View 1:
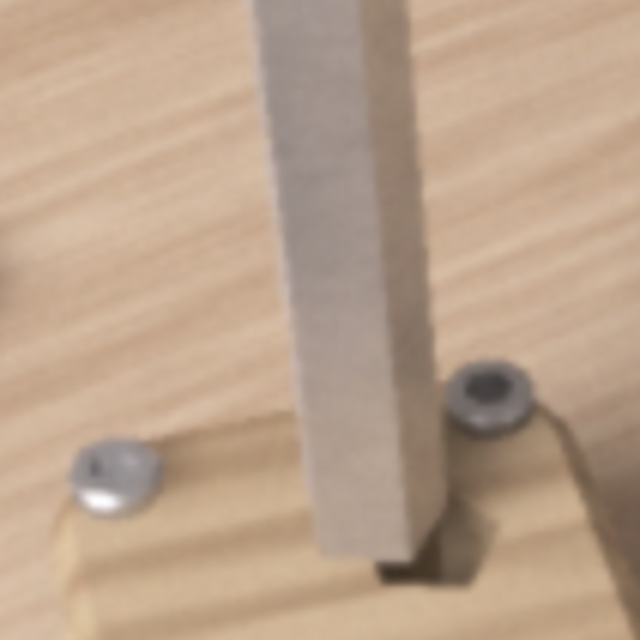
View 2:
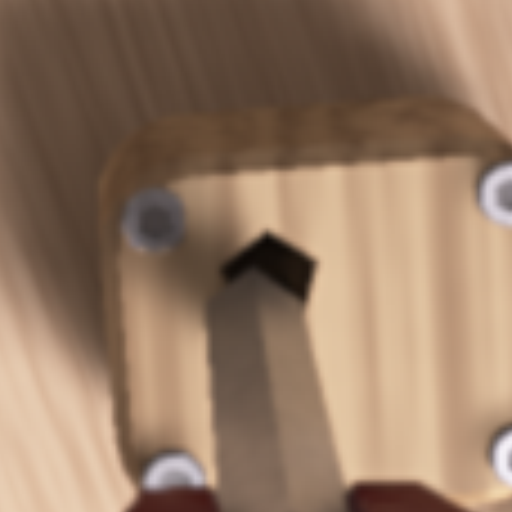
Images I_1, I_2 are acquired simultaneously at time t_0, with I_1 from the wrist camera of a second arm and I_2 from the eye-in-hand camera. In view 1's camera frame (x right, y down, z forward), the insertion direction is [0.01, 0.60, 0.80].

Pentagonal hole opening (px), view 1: x=430, y=540
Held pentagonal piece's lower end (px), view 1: x=374, y=515
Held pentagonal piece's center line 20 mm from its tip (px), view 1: x=350, y=288
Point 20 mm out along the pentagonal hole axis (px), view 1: x=414, y=324
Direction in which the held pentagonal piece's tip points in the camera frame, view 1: [0.02, 0.63, 0.78]
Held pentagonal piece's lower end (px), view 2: x=252, y=318
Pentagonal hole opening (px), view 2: x=270, y=280
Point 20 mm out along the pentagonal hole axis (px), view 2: x=288, y=331
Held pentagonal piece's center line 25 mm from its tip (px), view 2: x=263, y=388
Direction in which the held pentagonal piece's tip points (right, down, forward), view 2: [0.02, -0.17, 0.99]
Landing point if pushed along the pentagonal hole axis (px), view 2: x=251, y=314
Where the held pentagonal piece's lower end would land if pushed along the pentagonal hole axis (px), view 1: x=375, y=529
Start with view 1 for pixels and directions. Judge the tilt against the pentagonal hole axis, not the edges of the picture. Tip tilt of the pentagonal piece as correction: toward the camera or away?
As correction, the tip should be tilted 2° away from the camera.
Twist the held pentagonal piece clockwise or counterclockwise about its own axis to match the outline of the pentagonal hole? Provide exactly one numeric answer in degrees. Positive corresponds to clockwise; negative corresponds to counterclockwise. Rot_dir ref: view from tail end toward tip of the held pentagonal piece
-3
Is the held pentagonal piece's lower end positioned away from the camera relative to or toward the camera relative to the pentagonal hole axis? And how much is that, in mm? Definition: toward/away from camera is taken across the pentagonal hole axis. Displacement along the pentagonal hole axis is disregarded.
1.4 mm away
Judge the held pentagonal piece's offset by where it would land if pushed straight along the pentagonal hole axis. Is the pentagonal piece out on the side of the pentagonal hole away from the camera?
Yes
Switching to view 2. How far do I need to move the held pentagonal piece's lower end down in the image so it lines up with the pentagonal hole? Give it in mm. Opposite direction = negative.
-3.4
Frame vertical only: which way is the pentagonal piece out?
Toward the bottom
